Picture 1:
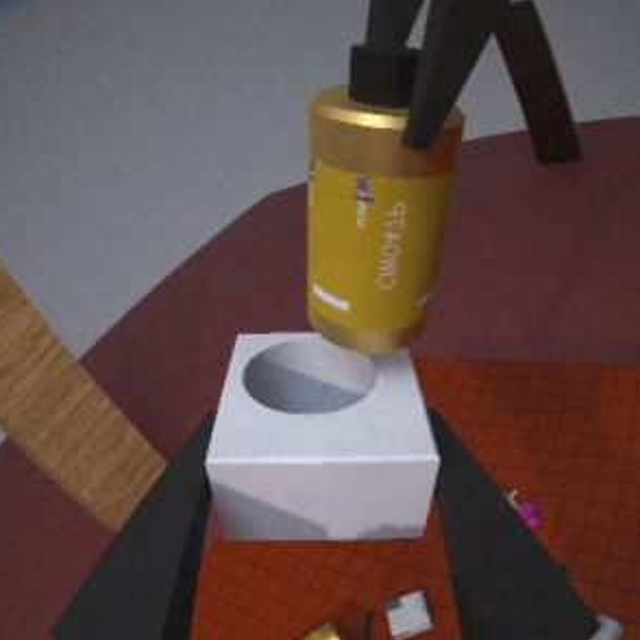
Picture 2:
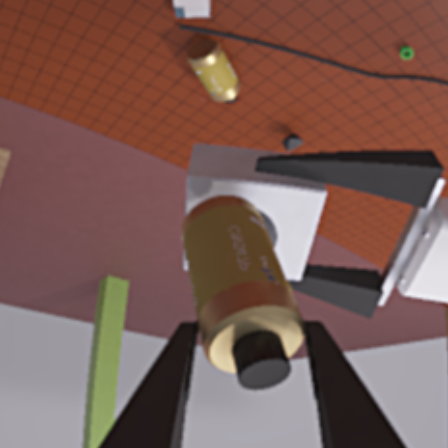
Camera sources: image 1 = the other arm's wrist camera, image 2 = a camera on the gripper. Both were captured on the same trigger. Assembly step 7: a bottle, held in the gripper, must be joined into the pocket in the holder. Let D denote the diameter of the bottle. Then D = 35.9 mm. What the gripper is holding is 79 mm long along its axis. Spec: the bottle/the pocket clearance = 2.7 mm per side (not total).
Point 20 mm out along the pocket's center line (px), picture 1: (307, 314)
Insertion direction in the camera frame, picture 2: [0.00, -0.79, 0.62]
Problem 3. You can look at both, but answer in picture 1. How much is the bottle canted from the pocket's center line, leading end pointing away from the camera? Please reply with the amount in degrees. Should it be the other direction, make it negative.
+12
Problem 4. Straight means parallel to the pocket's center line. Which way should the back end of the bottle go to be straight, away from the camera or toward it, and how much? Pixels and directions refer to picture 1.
Away from the camera, 12 degrees.
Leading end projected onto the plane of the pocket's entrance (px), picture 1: (365, 357)
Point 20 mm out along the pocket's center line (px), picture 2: (235, 265)
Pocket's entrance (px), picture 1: (309, 372)
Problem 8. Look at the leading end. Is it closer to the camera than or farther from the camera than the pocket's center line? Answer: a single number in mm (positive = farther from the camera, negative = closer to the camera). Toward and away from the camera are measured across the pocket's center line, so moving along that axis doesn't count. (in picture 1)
+9
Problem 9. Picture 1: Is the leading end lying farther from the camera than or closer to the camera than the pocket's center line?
Farther
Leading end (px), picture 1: (367, 317)
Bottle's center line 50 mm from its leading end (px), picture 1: (382, 163)
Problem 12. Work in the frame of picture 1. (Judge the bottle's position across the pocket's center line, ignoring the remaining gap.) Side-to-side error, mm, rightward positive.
17 mm
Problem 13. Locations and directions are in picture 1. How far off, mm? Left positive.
-17 mm
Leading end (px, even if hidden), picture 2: (221, 226)
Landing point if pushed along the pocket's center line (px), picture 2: (222, 207)
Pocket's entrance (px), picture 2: (236, 237)
